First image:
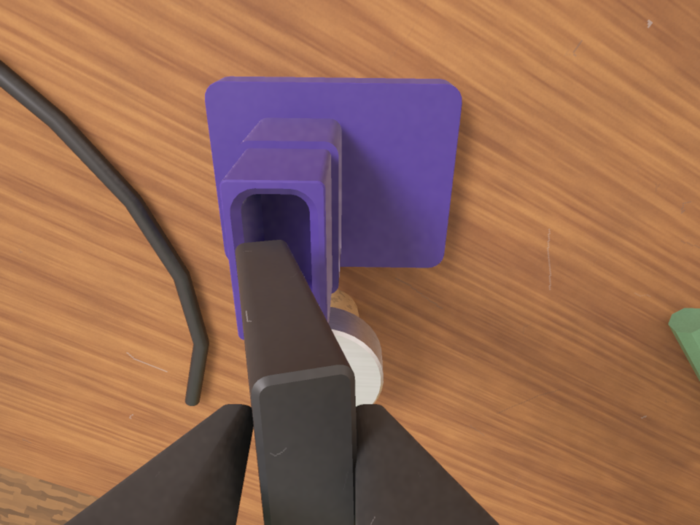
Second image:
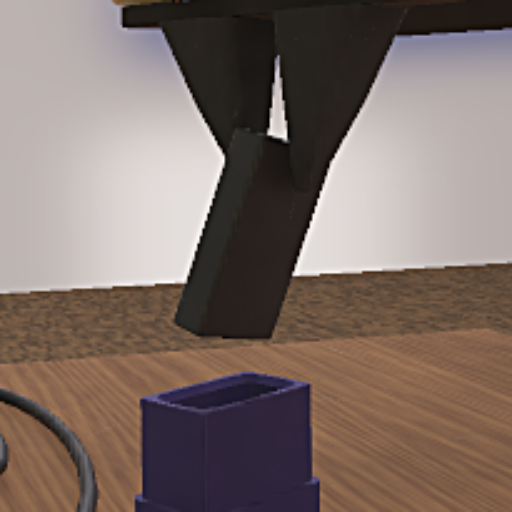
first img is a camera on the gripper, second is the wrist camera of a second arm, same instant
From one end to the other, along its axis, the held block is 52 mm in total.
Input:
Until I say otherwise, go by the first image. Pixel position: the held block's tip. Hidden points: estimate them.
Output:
[267, 311]
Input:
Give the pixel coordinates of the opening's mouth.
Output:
[277, 268]
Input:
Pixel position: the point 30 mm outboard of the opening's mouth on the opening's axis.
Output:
[253, 349]
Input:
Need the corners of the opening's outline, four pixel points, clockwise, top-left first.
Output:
[237, 196], [308, 197], [312, 330], [251, 329]
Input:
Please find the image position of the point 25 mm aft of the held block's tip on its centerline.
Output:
[281, 372]
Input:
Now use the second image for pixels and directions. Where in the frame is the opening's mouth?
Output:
[227, 390]
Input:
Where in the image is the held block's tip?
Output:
[222, 332]
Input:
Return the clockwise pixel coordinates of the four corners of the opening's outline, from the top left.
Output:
[157, 397], [248, 374], [293, 383], [203, 408]
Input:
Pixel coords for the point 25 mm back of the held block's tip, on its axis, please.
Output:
[252, 241]
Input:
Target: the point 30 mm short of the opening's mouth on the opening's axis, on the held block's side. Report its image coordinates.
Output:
[225, 276]
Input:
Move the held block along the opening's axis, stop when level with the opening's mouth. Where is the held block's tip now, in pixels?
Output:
[223, 391]
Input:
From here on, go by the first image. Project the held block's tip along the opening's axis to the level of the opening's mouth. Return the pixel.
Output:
[278, 274]
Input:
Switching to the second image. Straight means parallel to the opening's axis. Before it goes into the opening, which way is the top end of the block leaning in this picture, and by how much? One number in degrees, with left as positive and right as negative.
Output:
-19°
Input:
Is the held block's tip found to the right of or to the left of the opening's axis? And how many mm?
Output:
1.0 mm left
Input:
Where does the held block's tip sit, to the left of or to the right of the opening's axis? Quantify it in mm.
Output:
1.0 mm left
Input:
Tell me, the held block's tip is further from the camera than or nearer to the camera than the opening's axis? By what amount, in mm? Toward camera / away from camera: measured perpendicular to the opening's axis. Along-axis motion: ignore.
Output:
1.1 mm nearer
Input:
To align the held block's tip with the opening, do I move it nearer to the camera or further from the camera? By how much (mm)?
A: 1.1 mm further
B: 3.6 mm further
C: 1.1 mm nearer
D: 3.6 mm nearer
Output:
A
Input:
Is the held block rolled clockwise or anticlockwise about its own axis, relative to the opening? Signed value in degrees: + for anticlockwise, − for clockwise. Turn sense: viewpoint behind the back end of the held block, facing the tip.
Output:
1
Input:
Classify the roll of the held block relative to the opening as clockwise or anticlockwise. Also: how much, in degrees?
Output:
1° anticlockwise
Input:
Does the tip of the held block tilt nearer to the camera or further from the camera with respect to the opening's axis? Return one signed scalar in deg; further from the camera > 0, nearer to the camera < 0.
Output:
2
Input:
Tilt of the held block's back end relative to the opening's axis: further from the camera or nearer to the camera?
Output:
Nearer
